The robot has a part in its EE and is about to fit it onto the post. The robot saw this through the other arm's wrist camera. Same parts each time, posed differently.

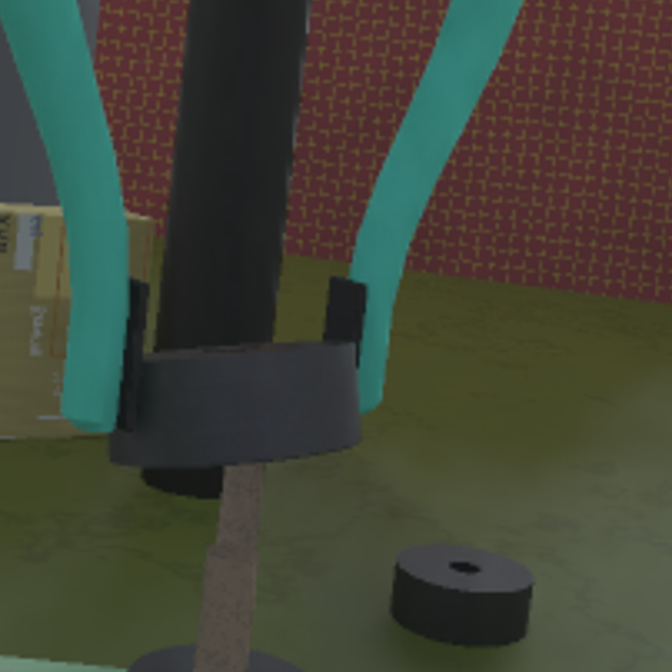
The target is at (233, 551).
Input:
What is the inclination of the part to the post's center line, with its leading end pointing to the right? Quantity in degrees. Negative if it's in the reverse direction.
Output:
+10
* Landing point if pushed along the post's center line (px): (225, 546)
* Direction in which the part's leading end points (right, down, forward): [0.07, 1.00, -0.05]
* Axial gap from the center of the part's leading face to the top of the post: 15 mm

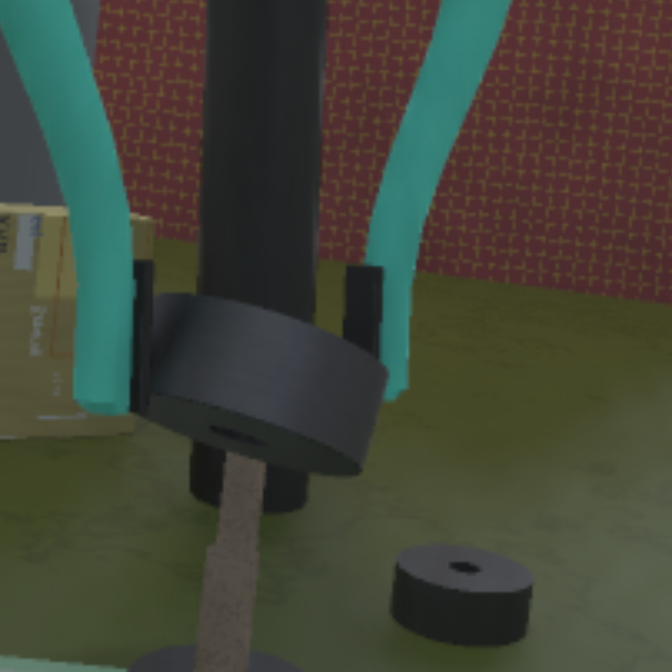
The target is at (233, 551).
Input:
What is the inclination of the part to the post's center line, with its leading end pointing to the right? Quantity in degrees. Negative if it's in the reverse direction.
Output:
-11
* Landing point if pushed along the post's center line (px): (224, 556)
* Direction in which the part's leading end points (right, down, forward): [-0.29, 0.91, -0.30]
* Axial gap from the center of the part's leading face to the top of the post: 19 mm

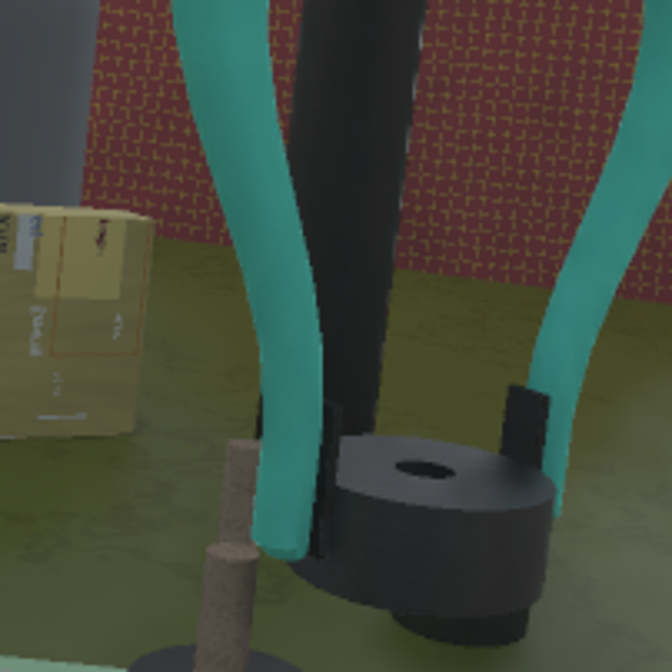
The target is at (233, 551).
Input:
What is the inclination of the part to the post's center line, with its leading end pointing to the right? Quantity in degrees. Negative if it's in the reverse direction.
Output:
0
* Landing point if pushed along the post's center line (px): (411, 583)
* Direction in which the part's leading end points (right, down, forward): [-0.11, 0.99, 0.09]
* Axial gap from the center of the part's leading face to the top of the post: 2 mm

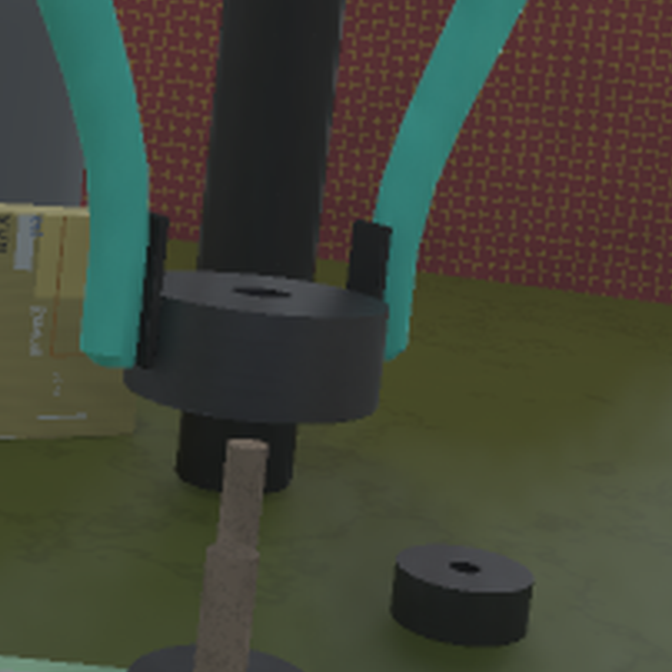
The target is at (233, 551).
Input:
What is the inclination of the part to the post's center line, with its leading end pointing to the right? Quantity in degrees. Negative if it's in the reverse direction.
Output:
0
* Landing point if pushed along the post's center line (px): (233, 551)
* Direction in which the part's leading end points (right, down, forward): [-0.11, 0.99, 0.09]
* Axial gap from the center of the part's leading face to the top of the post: 25 mm

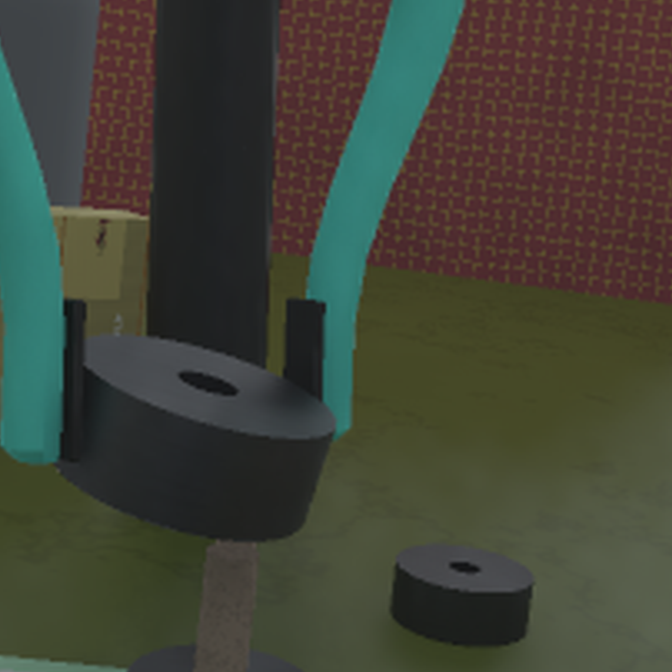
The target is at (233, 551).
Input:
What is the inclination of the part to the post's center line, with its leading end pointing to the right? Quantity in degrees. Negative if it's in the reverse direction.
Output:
-11
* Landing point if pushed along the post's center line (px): (168, 567)
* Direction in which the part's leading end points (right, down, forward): [-0.30, 0.94, 0.13]
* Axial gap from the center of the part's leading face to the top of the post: 13 mm

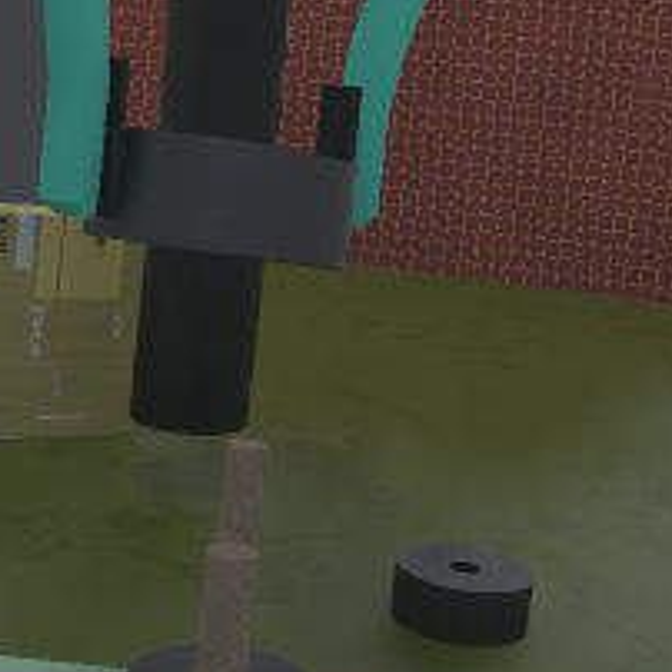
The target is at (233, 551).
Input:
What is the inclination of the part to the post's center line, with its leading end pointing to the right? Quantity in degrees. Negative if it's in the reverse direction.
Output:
-2
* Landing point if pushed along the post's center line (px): (181, 557)
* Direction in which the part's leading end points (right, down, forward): [-0.14, 0.99, -0.03]
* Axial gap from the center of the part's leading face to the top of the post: 46 mm

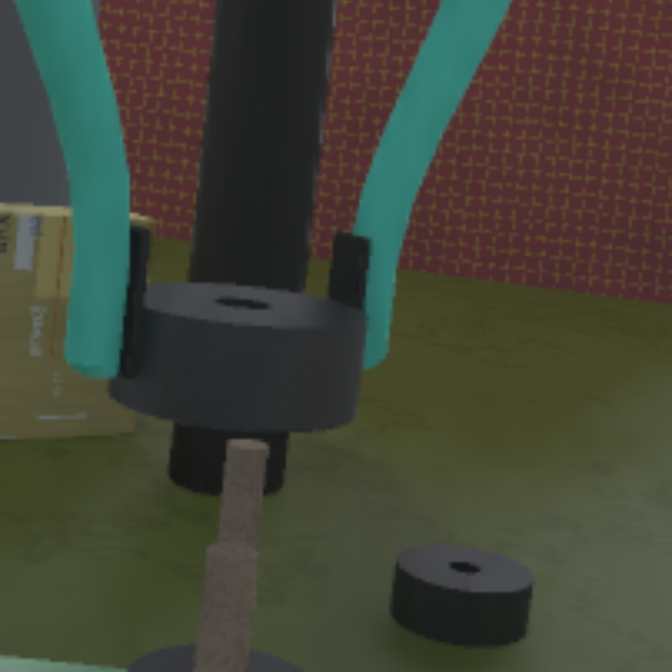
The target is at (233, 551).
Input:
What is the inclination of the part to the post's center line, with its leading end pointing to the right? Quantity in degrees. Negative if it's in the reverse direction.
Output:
0
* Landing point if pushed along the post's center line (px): (217, 540)
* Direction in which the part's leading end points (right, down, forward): [-0.11, 0.99, 0.09]
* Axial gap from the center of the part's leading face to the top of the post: 22 mm
